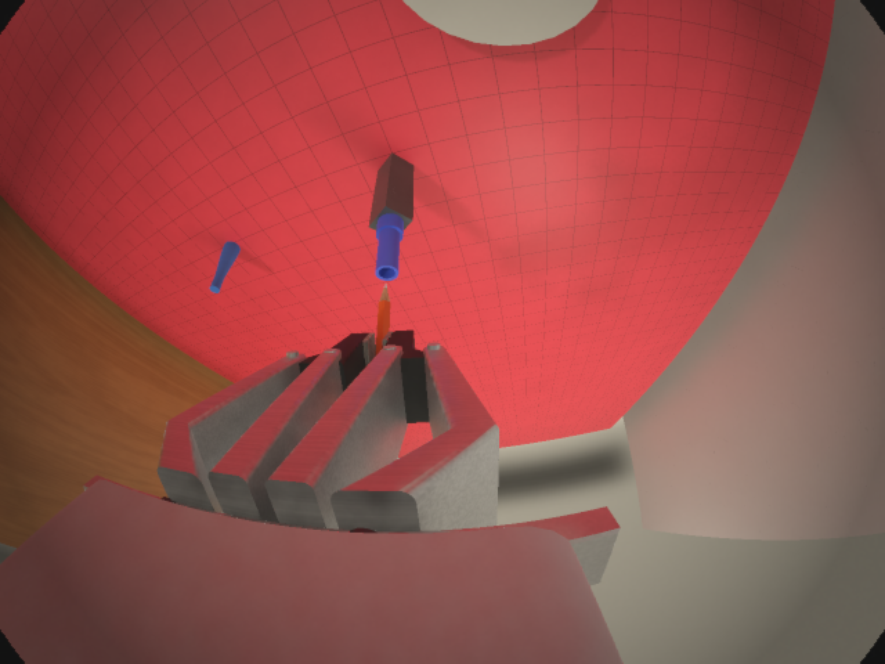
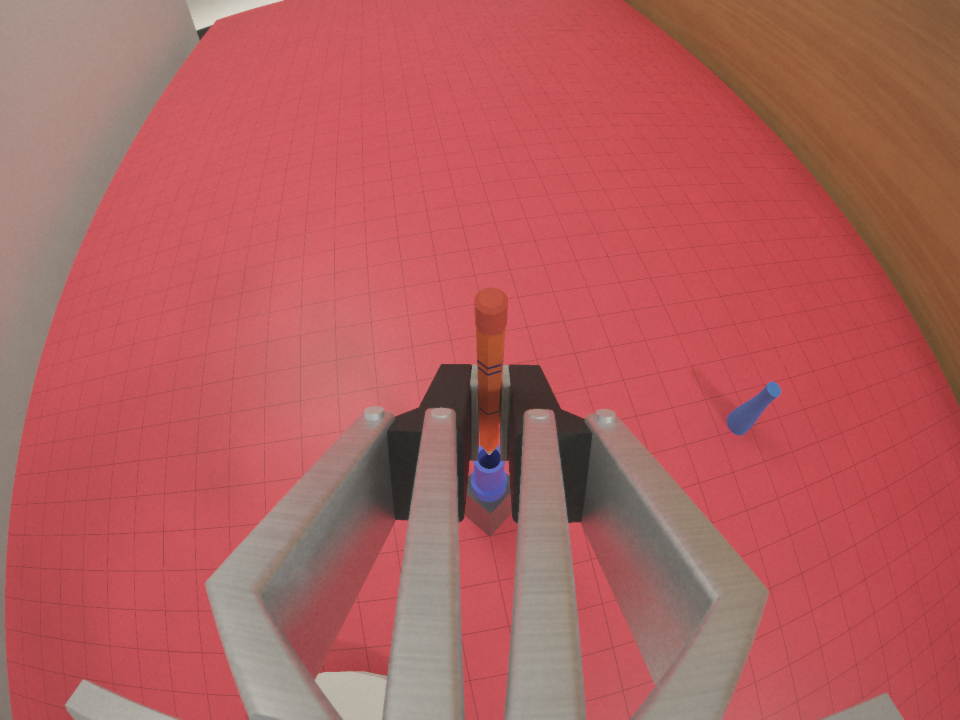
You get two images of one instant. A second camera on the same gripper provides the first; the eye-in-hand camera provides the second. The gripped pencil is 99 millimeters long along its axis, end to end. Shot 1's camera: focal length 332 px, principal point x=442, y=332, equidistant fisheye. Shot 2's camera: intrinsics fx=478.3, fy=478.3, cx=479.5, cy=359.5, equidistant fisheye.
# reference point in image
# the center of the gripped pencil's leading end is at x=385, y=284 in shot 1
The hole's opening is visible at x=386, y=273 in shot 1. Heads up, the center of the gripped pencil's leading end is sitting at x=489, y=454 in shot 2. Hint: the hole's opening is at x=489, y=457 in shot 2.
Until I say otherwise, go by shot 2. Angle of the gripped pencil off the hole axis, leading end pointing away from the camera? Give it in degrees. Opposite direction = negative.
0

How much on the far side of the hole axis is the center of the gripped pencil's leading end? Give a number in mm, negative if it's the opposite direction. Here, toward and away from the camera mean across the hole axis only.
-2
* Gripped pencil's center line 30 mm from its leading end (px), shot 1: x=383, y=331
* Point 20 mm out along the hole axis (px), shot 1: x=385, y=301
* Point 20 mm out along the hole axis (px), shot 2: x=489, y=440
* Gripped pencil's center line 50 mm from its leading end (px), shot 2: x=490, y=399
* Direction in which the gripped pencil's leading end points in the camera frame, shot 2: [0.01, 0.50, 0.86]
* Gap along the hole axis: 9 mm
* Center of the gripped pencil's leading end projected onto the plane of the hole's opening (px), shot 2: x=489, y=461
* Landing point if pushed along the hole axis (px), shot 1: x=386, y=271
